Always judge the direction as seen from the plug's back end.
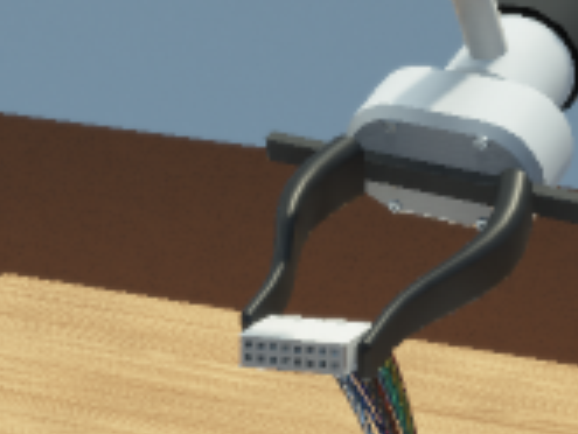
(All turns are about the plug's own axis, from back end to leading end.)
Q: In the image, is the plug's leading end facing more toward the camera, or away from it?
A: toward

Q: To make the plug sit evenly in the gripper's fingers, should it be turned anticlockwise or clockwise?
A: anticlockwise
